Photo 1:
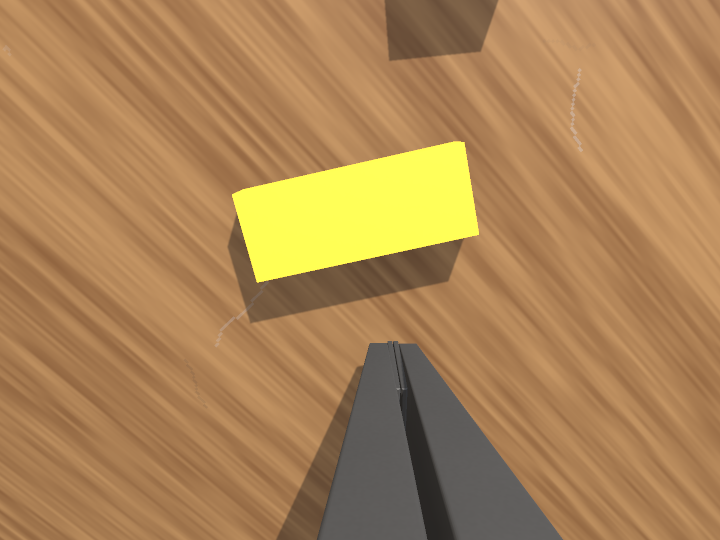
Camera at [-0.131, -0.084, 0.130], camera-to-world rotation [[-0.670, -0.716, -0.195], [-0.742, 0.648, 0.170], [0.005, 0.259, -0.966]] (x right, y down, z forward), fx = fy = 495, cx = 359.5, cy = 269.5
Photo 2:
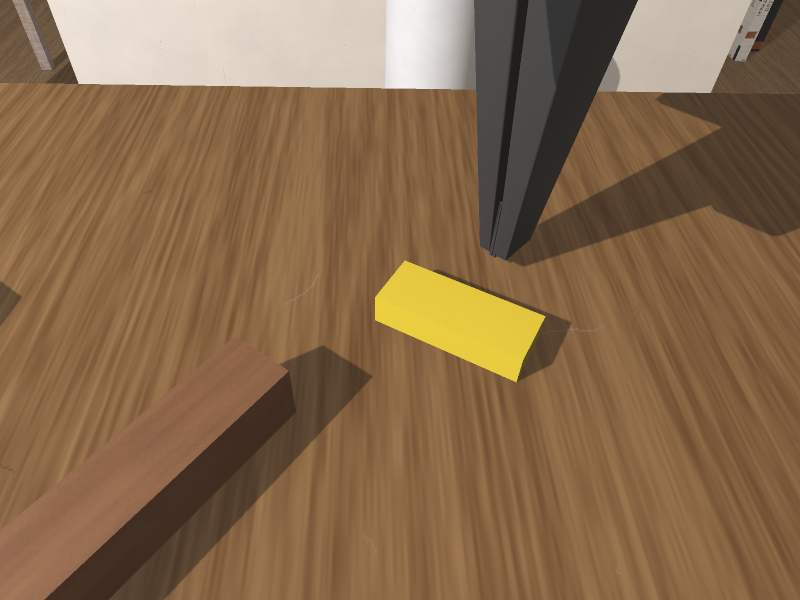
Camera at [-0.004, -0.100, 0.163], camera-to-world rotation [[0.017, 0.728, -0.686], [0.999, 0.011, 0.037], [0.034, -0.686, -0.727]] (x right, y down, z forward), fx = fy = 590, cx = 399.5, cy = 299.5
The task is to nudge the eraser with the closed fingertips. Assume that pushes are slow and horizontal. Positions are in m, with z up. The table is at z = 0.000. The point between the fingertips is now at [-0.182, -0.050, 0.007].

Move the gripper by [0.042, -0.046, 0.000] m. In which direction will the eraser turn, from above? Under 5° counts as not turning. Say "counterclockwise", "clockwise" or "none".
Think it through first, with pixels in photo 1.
The push goes from [391, 370] to [421, 131].
In photo 1, it goes mostly up.
The center of mass is at [356, 211].
The push's line passes right of the center of mass.
Pushing up, right of the center of mass, turns it counterclockwise.
Answer: counterclockwise
